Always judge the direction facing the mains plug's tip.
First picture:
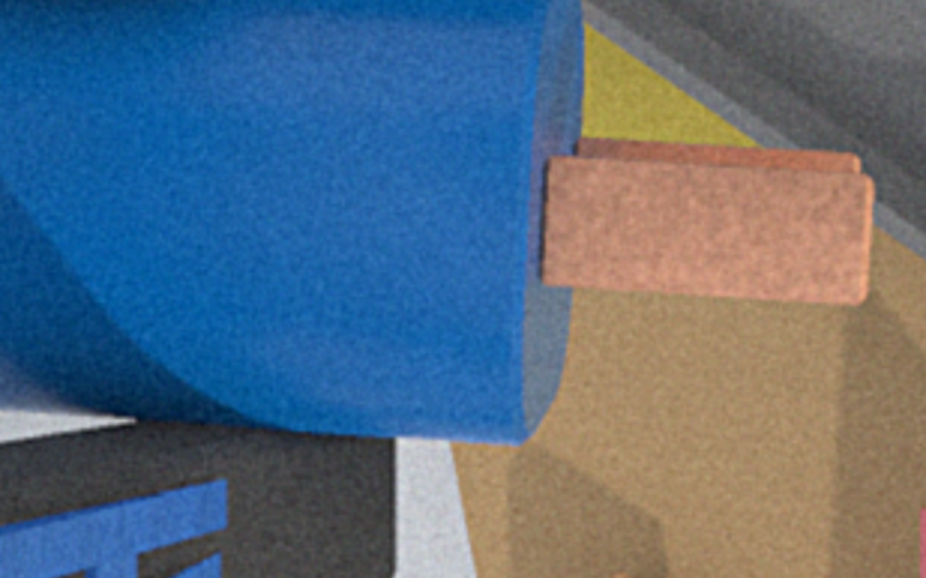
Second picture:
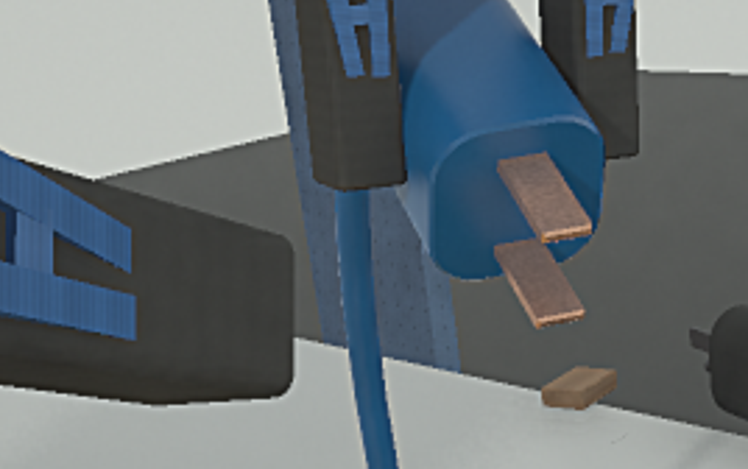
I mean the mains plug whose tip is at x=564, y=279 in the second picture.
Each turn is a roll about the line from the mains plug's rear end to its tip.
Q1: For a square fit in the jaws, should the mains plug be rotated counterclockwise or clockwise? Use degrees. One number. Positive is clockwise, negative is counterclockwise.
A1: 5.5
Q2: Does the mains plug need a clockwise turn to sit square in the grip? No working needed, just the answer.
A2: Yes
